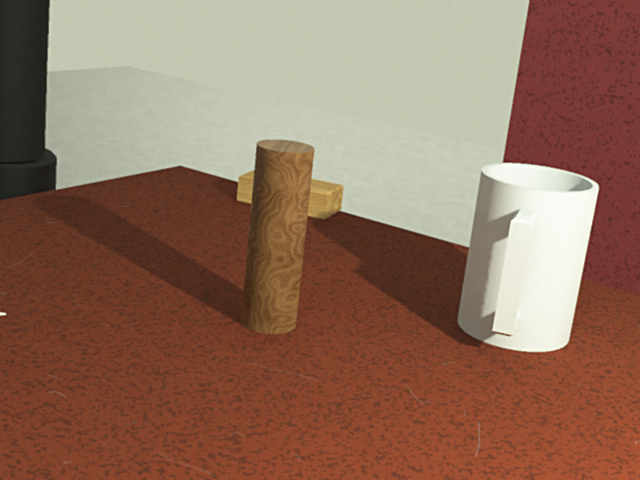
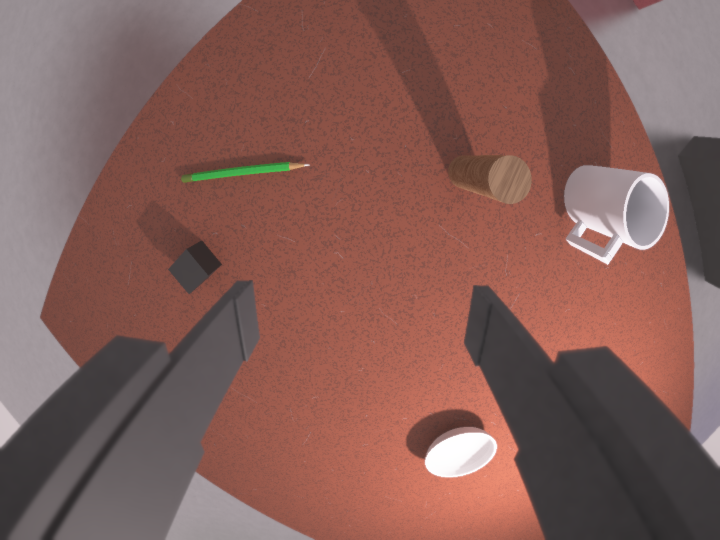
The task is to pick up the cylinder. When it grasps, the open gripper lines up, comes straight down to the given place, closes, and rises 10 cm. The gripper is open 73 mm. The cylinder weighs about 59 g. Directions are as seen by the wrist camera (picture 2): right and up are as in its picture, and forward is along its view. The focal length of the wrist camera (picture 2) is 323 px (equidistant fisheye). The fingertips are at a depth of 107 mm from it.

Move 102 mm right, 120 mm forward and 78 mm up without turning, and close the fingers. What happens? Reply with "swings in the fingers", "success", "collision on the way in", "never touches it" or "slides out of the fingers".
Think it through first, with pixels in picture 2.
Open fingertips: [449, 183] and [534, 191]
Their height above the table: 84 mm
Way in: clear.
The fingers overlap it by 27 mm from their tips.
Width at the pads: 33 mm
Once gripped, the pads press on it head-on.
Weight: about 59 g
Center of mass: [483, 175], 8 mm horizontally from the middle of where it's gripped
The pads can hold that.
Answer: success

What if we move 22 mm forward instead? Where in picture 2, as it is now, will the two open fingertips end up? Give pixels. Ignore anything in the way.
[273, 303] and [451, 307]

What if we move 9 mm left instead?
[233, 309] and [444, 315]
